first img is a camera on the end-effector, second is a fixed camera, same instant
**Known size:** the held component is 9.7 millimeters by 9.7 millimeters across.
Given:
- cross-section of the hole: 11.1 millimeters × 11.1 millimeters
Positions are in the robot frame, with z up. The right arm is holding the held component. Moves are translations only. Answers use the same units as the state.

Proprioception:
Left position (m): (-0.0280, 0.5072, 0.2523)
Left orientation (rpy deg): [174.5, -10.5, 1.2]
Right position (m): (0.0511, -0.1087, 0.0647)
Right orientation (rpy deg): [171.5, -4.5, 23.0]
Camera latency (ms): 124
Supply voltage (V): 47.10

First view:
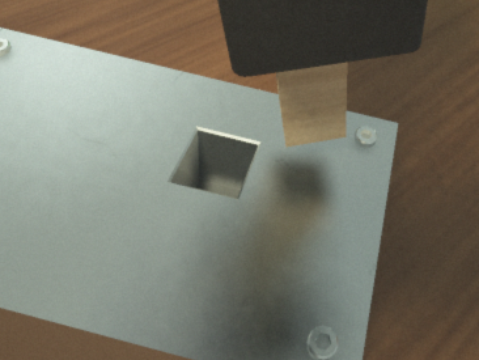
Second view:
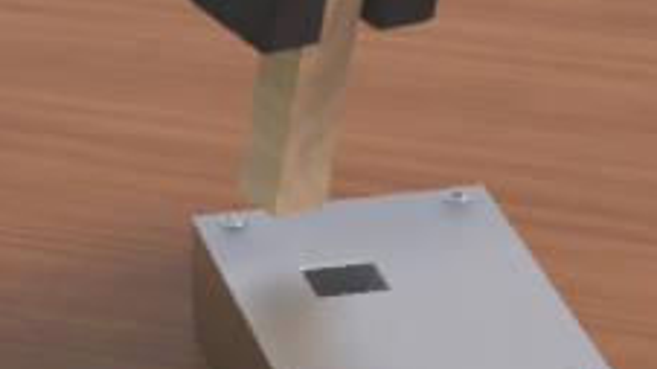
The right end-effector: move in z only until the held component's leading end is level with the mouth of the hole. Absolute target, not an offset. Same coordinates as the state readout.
(0.0511, -0.1087, 0.0568)
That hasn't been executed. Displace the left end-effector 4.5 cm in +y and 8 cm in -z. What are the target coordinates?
(-0.0280, 0.5522, 0.1723)
